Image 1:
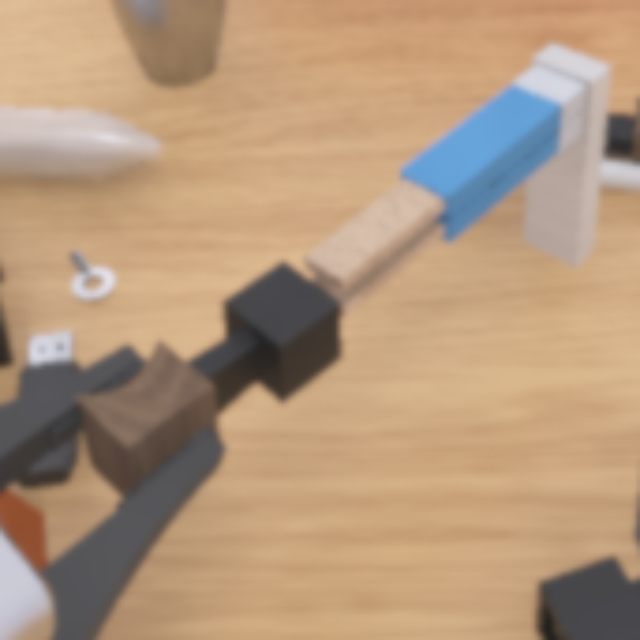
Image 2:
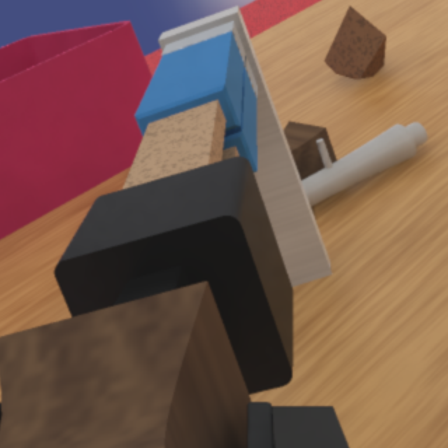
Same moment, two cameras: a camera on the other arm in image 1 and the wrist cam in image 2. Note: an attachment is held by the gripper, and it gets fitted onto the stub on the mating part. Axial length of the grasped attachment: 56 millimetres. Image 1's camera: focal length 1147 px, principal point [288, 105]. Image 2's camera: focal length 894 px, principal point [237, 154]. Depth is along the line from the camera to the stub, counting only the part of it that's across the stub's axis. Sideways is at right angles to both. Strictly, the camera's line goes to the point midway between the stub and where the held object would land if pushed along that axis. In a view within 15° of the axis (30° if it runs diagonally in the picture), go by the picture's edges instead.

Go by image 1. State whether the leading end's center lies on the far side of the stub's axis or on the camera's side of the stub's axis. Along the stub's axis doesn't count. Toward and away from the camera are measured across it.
camera's side
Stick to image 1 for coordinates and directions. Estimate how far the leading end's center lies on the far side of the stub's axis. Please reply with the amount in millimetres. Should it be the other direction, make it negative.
-1.5
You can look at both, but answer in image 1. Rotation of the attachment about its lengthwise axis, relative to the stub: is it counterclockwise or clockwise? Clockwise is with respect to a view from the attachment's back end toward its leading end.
clockwise
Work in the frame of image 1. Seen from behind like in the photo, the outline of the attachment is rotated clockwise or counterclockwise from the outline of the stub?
clockwise
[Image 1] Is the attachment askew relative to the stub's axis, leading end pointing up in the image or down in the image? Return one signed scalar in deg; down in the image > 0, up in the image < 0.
2.6
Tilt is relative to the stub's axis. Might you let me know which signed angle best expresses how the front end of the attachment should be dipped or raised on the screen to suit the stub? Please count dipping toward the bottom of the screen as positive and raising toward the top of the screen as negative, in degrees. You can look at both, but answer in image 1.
-2.6°
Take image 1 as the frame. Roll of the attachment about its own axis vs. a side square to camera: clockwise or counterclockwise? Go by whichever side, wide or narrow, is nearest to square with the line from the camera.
counterclockwise
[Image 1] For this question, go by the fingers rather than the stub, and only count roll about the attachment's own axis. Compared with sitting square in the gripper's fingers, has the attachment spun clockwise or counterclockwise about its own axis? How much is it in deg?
counterclockwise, 18.0°
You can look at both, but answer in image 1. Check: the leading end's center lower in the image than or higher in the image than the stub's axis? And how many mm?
lower, 2.1 mm
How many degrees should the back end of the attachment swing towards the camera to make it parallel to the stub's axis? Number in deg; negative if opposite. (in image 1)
0.6
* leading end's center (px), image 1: [312, 309]
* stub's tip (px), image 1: [324, 287]
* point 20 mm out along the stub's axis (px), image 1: [261, 337]
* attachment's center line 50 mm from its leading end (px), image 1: [132, 440]
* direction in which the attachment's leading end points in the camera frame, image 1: [0.73, -0.43, 0.53]
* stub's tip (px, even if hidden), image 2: [178, 233]
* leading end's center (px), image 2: [194, 249]
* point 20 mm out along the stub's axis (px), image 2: [162, 311]
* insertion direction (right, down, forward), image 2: [0.02, -0.31, 0.95]
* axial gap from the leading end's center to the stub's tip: 6.6 mm
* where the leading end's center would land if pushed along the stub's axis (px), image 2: [198, 226]
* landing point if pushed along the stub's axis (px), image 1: [332, 292]
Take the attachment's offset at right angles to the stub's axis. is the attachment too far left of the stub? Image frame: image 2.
no
